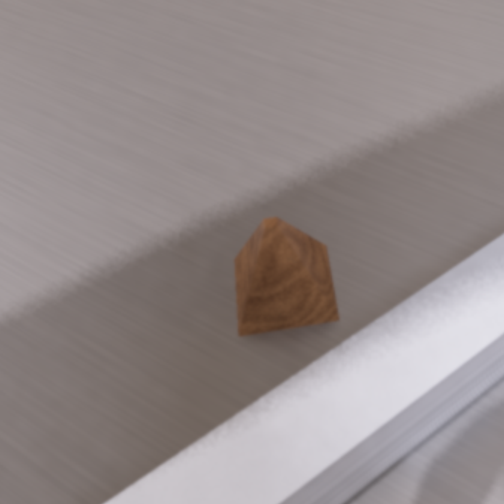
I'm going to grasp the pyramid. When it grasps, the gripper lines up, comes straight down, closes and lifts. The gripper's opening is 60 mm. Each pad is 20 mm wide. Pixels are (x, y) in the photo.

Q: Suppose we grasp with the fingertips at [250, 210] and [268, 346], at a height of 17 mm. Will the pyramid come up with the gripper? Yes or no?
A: Yes
